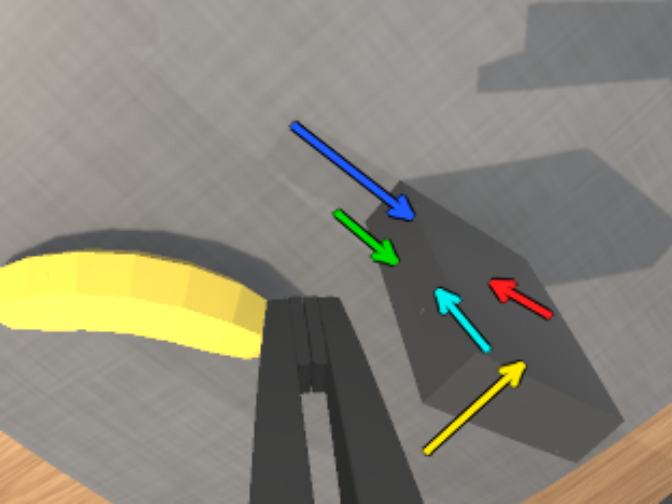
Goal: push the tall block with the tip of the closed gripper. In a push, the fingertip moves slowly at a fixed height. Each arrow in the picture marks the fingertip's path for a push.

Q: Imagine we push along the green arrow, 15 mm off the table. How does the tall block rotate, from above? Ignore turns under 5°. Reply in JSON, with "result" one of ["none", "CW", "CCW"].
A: {"result": "CCW"}
